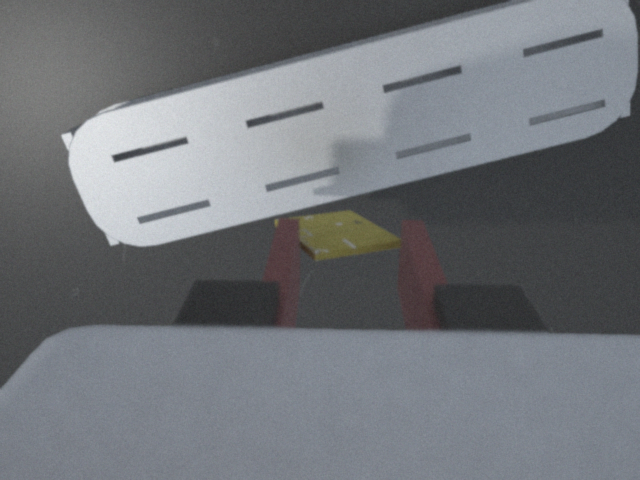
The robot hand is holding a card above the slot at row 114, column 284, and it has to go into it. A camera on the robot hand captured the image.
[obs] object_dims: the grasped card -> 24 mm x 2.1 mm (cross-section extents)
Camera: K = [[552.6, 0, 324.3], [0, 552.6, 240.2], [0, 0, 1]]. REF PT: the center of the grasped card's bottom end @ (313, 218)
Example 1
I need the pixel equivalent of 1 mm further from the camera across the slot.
3.3
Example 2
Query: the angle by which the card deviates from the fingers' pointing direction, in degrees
24
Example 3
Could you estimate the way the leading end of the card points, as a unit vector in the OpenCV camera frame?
[-0.38, -0.29, 0.88]
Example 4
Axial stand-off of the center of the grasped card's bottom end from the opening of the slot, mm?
Unclear from nearly end-on: roughly 14 to 33 mm. A look from the side would help.
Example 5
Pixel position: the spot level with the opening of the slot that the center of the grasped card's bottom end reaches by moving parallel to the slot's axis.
(311, 198)
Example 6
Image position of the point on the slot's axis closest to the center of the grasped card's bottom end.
(284, 127)
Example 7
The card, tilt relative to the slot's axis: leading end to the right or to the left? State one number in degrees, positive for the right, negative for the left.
-19
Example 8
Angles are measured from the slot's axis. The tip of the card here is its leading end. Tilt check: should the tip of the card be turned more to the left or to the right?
right
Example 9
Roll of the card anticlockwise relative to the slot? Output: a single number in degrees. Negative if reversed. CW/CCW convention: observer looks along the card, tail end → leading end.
-14
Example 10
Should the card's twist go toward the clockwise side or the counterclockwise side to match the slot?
counterclockwise
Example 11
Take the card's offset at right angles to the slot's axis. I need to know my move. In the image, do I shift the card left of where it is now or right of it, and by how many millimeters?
Left of it, 6.6 mm
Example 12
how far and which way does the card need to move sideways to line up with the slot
6.6 mm left
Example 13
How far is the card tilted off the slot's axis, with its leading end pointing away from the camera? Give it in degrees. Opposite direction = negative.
5
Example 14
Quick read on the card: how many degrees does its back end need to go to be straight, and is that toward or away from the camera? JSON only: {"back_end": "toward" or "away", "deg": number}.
{"back_end": "away", "deg": 5}
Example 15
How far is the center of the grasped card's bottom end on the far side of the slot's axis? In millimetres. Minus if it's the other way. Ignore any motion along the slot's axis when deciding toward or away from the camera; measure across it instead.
27.6
